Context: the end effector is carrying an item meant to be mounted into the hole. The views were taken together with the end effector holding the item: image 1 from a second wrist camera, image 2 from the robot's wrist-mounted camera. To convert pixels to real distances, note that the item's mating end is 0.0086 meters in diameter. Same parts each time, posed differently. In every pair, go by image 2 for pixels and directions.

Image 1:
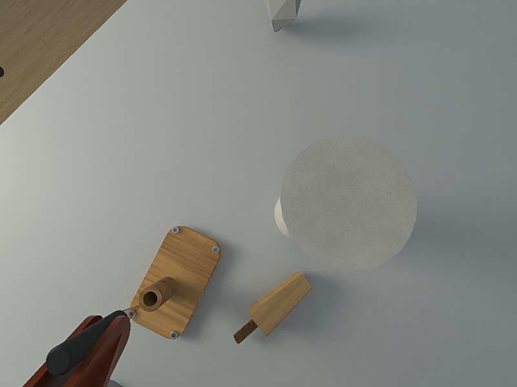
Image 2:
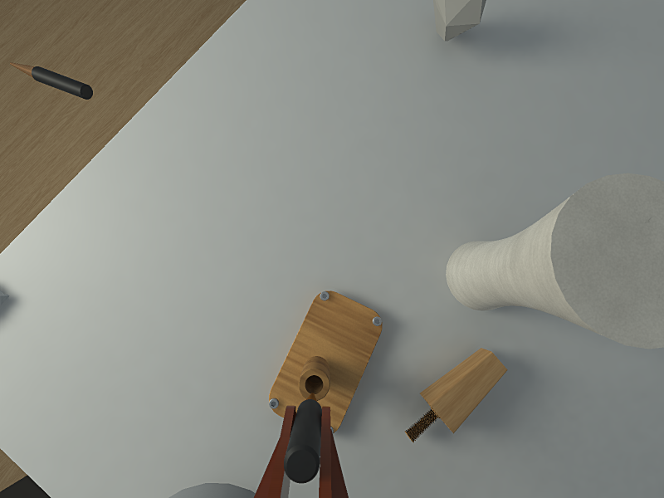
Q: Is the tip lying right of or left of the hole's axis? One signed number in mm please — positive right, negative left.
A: 0

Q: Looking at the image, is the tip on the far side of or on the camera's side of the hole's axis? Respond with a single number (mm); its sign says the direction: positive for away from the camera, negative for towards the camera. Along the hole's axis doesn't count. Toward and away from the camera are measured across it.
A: 0
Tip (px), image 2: (312, 394)

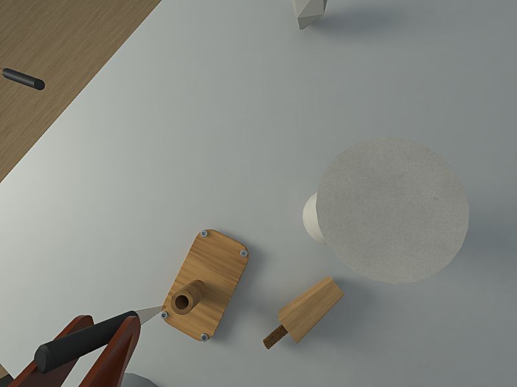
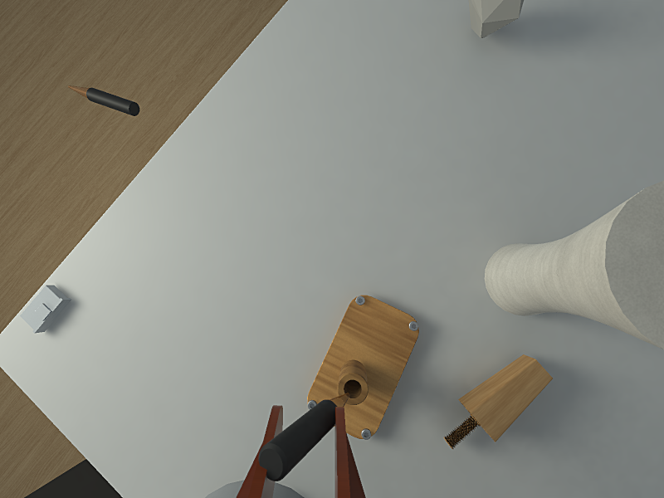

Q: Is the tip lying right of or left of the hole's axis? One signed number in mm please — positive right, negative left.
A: -2

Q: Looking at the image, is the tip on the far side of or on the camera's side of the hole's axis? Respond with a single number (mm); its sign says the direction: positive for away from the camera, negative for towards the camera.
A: -4
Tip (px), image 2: (348, 394)

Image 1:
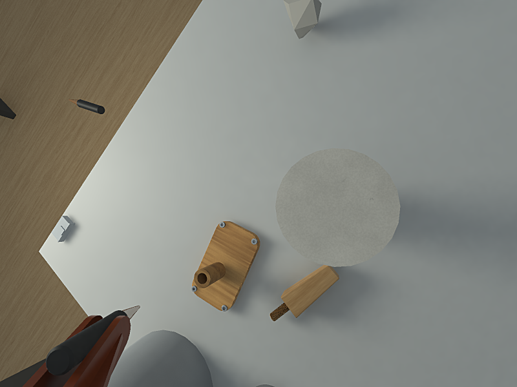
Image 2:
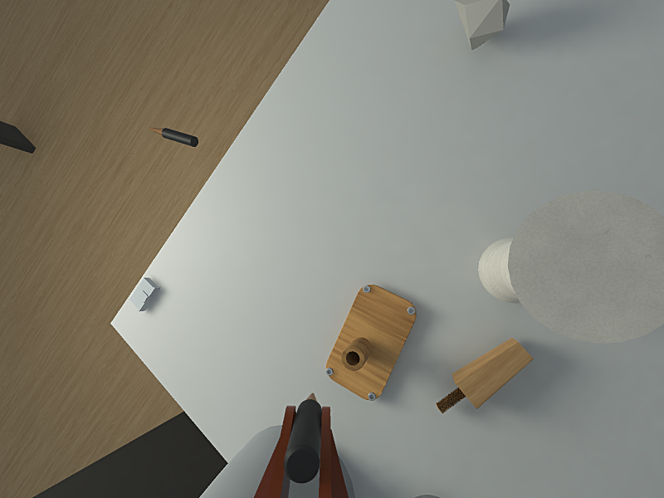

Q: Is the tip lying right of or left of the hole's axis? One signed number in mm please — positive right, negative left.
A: -4

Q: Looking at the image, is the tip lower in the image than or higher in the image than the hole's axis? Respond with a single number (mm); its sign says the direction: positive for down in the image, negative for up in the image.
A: 0
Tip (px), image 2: (312, 394)
